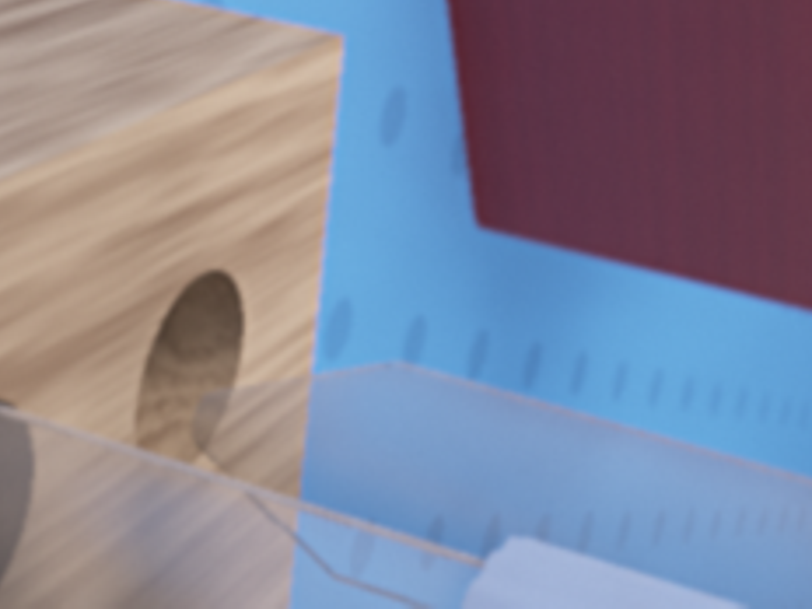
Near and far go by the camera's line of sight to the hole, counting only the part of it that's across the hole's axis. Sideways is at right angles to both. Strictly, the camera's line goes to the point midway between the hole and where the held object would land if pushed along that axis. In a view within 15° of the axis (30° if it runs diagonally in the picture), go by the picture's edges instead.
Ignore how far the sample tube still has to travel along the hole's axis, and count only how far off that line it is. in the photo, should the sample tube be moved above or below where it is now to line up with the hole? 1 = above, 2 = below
1
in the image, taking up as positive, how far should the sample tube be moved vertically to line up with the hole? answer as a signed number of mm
+2 mm
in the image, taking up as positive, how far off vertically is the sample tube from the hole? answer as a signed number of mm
-2 mm
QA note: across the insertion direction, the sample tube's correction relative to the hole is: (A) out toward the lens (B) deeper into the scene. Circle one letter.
B
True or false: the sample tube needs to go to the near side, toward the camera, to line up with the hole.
False
